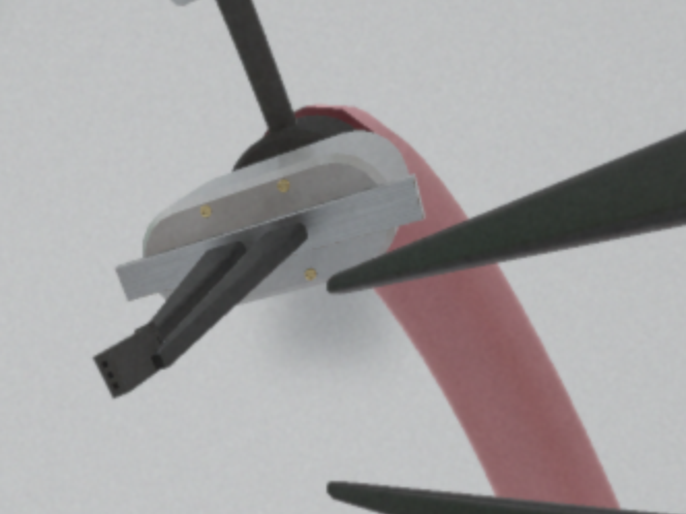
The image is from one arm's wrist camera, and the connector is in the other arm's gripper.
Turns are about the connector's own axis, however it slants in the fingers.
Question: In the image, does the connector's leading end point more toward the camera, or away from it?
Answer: Toward
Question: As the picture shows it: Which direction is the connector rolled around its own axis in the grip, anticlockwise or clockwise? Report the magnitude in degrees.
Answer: Anticlockwise, 9°
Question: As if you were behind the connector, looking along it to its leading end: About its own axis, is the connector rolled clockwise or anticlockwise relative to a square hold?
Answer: Clockwise
